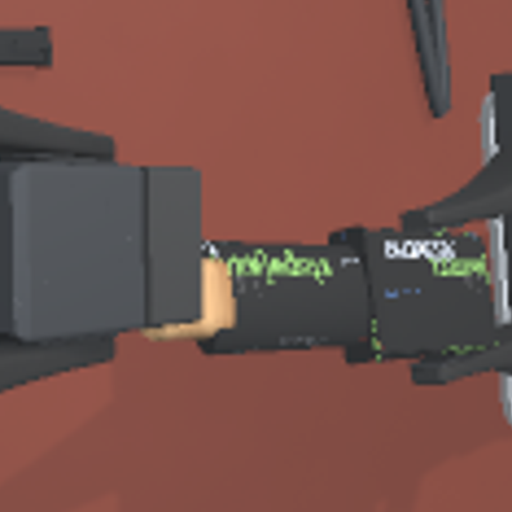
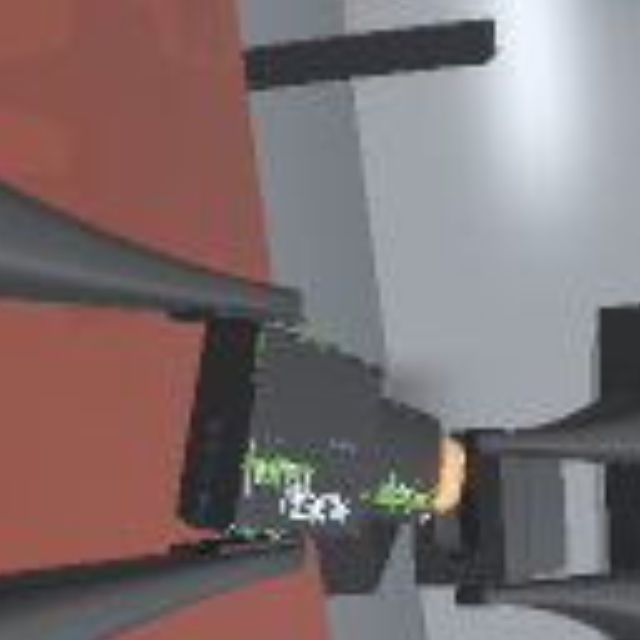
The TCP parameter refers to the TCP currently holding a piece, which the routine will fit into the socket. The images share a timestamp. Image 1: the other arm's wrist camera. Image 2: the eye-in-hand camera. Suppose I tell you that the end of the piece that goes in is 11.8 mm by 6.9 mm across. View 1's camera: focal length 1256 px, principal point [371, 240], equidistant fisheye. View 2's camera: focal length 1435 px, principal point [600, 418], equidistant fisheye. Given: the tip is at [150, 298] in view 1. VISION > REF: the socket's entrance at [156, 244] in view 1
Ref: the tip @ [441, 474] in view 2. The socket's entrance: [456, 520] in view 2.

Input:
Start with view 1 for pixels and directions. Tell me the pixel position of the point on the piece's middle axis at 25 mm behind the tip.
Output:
[269, 296]
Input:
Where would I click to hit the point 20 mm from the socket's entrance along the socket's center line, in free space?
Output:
[241, 241]
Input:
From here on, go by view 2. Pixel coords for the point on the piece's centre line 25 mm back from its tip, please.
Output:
[394, 463]
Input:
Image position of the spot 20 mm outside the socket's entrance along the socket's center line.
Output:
[405, 523]
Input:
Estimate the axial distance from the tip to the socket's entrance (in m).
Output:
0.001
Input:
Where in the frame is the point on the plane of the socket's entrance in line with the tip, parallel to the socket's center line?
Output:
[443, 474]
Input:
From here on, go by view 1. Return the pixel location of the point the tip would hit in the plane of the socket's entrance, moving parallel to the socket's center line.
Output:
[146, 298]
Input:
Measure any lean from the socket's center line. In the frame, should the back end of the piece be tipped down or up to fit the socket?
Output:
up
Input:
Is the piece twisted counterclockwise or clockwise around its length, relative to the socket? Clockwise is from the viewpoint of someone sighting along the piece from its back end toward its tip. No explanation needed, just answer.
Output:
Clockwise
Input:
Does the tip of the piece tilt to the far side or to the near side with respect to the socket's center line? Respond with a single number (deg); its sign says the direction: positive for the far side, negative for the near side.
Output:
7
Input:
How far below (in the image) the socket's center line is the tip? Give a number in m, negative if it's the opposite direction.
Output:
0.007
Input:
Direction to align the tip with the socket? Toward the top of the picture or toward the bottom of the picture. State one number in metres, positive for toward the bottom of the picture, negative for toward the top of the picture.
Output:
-0.007
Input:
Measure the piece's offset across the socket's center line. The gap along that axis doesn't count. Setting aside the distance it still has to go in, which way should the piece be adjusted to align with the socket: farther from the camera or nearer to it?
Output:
Nearer
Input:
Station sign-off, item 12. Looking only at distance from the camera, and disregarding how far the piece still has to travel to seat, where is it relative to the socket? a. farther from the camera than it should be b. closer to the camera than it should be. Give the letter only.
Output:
a
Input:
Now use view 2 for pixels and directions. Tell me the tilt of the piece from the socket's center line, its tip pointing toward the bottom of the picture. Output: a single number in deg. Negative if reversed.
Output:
3
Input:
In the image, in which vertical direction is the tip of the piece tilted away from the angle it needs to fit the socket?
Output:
Down
